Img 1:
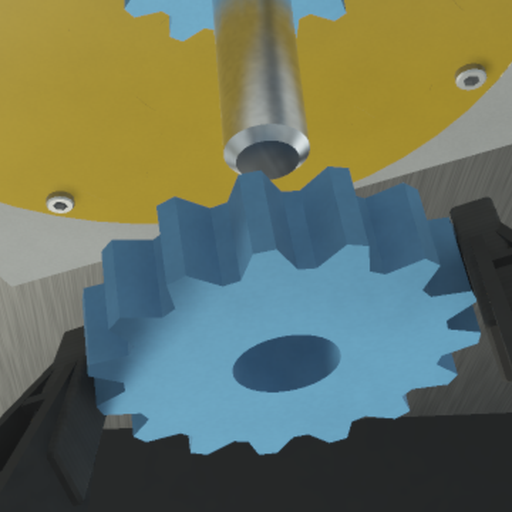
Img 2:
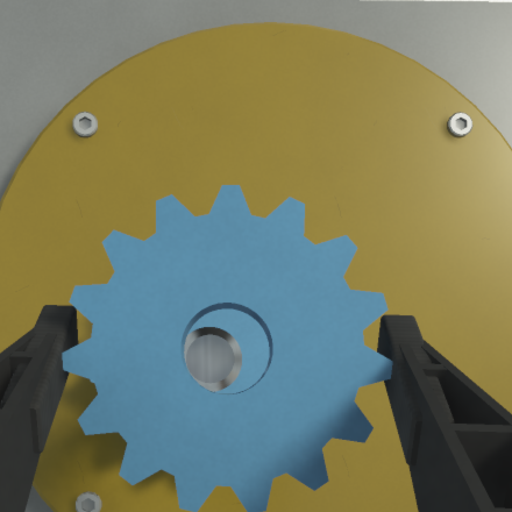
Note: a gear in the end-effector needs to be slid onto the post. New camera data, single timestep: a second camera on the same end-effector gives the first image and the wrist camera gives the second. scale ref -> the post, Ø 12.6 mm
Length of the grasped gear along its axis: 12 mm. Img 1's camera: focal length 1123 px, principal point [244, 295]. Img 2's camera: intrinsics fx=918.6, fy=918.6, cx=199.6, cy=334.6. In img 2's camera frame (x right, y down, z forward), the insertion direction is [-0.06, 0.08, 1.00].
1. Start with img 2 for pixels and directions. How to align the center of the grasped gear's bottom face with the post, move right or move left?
Left
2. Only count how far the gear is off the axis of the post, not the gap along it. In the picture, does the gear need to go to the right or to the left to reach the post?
It needs to go to the left.
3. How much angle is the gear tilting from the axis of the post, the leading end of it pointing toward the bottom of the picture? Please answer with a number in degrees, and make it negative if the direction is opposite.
-1
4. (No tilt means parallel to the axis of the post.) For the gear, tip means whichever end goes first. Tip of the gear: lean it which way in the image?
Left
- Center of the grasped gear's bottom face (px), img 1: [272, 291]
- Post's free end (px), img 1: [267, 160]
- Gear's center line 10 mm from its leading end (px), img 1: [284, 354]
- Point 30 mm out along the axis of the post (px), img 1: [286, 342]
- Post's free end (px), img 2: [210, 358]
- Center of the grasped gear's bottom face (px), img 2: [226, 351]
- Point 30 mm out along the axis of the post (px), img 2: [223, 349]
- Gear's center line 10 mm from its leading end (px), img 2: [226, 348]
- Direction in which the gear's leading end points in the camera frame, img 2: [0.03, 0.06, 1.00]
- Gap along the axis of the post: 22 mm
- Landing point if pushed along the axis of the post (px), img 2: [216, 358]
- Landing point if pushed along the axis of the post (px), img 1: [260, 163]
